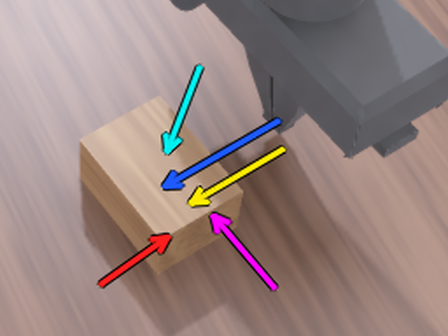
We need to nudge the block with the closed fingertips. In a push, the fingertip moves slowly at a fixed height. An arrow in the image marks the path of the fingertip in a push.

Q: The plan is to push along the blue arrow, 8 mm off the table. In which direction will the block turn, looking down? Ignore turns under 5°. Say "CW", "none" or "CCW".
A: none
